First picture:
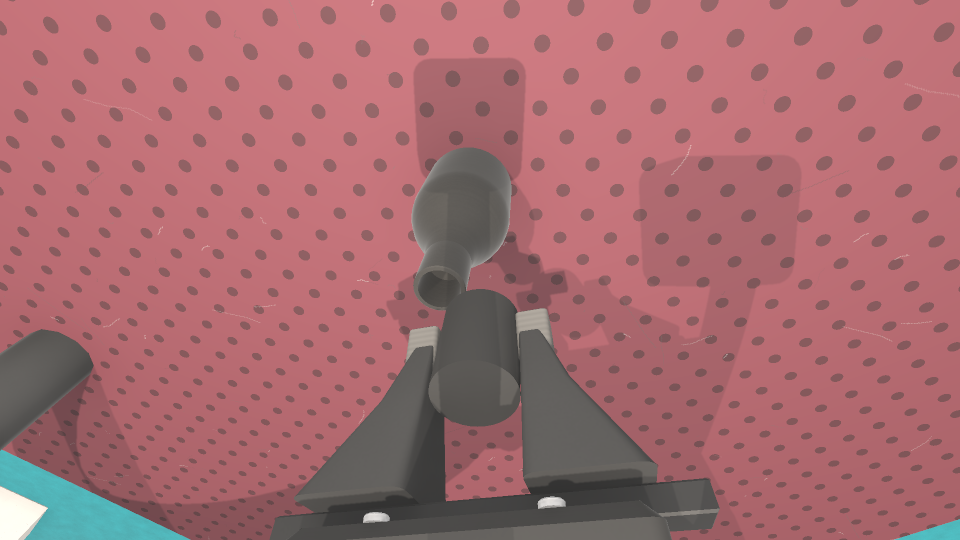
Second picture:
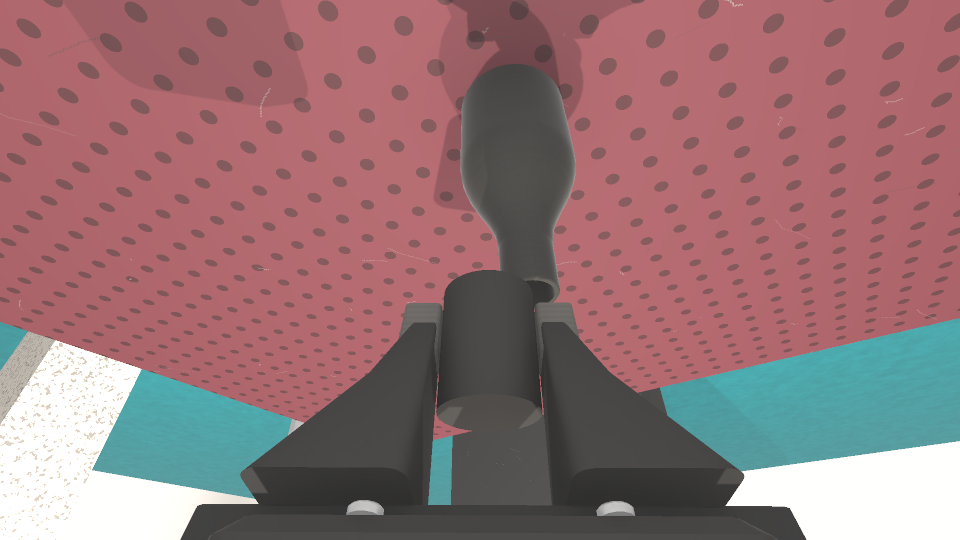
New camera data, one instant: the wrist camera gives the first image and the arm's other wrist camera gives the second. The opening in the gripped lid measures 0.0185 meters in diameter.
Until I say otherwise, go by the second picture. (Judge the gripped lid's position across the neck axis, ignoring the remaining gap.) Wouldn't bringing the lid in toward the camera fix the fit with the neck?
No
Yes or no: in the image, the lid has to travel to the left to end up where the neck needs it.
No
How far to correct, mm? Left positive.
-11 mm
